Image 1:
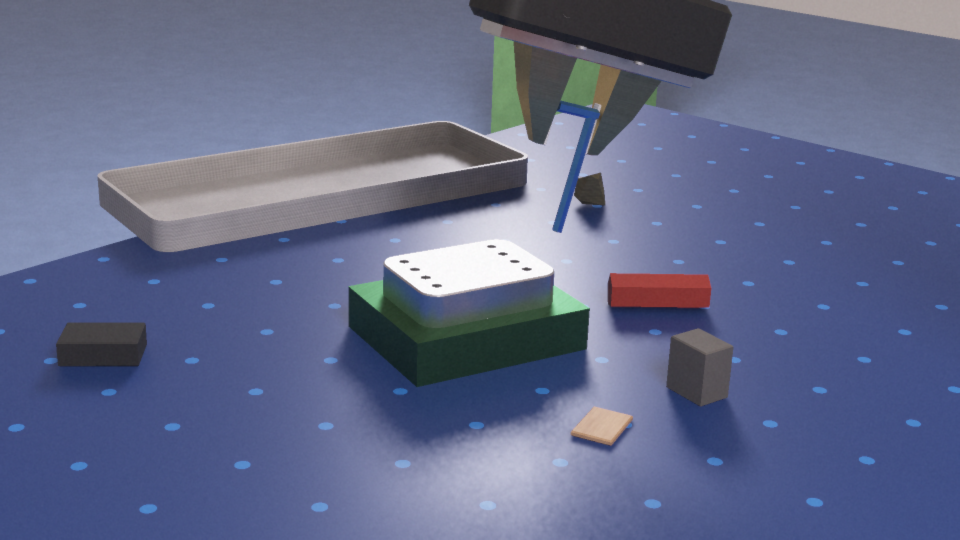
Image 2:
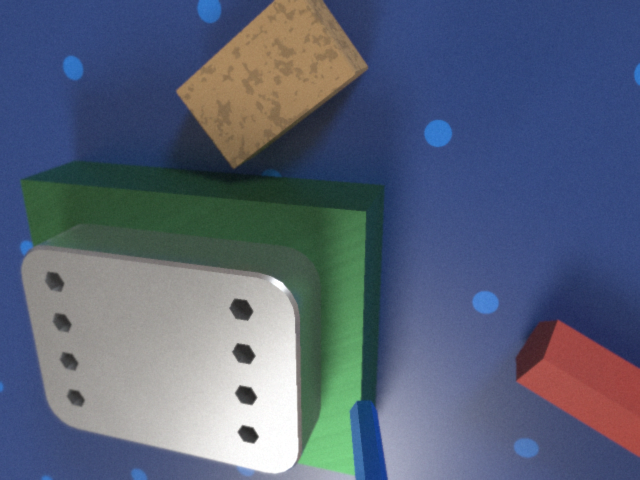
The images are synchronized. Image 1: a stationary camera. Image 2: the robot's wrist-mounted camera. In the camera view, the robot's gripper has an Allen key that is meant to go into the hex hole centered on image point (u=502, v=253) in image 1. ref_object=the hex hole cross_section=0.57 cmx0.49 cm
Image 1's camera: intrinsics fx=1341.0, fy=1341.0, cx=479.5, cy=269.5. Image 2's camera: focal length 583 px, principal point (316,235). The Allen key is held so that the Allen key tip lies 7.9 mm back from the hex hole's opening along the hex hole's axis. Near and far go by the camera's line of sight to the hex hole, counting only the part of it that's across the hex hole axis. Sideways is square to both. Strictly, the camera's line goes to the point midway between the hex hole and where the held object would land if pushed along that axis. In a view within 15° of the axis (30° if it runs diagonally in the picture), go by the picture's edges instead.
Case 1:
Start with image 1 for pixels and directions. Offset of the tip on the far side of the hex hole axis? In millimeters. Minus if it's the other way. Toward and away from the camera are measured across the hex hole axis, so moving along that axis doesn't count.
13.1

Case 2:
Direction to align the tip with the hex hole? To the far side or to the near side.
near side

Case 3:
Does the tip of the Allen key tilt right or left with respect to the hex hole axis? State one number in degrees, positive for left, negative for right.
14

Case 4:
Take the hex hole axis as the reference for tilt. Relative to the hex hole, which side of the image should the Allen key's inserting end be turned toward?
Right

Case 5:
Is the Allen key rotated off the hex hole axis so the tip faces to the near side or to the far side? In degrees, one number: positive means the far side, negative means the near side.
-10
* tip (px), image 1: (556,231)
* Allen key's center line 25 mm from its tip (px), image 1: (571,181)
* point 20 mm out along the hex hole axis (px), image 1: (504,214)
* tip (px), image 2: (363,409)
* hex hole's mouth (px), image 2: (243,353)
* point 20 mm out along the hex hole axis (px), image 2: (200,410)
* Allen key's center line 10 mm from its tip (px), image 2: (367,444)
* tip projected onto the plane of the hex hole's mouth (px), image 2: (371,386)
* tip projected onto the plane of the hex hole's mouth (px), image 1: (555,246)
